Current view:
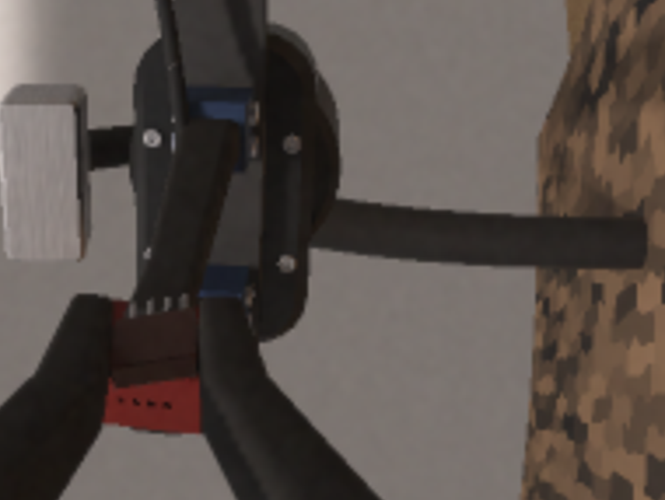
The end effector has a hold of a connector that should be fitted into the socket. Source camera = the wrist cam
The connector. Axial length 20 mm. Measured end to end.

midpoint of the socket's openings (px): [144, 403]
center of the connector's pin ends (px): [158, 300]
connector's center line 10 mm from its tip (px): [156, 334]
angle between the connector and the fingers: 0°
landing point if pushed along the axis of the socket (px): [161, 294]
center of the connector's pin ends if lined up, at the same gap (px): [141, 410]
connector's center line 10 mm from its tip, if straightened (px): [144, 333]

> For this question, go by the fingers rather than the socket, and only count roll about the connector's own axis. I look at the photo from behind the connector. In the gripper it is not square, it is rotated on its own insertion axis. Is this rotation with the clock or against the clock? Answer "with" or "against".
against

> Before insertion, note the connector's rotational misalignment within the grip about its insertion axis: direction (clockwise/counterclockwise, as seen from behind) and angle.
Counterclockwise, 12°

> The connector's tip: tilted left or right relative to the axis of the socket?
left

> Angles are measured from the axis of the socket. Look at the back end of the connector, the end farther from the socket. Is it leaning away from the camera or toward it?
Toward it

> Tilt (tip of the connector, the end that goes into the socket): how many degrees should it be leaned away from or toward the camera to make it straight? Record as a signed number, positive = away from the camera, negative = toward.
-3°

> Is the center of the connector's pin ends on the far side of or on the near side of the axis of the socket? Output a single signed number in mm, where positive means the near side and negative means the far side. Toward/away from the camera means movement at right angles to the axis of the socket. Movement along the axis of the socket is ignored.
20

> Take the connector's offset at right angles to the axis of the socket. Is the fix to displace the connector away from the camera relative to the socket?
Yes

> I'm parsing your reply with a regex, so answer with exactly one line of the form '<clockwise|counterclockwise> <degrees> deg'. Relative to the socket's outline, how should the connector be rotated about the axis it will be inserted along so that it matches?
clockwise 12 deg
